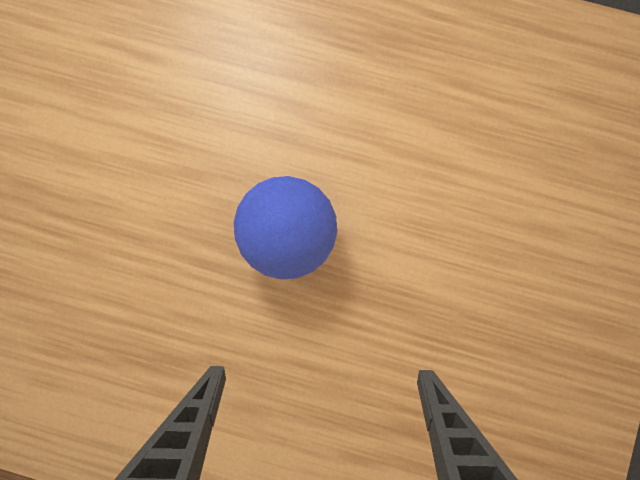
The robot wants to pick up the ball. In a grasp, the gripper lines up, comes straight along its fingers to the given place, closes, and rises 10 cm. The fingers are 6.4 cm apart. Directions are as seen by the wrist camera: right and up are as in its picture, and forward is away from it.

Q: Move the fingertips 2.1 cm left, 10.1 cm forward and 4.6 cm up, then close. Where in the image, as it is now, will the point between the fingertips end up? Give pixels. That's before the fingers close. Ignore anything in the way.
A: (285, 237)

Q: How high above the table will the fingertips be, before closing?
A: 3.6 cm

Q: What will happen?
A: It's held firmly, and lifts cleanly.

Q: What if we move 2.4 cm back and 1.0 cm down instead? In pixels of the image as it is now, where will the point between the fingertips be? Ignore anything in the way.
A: (321, 438)

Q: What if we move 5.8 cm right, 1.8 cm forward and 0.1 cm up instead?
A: (474, 357)

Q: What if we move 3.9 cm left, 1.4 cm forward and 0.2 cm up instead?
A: (213, 356)

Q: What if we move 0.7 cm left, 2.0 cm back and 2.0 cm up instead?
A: (295, 328)

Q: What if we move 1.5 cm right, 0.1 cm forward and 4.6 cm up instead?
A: (366, 235)

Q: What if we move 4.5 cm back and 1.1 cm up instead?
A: (321, 394)

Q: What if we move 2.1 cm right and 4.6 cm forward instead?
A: (368, 340)
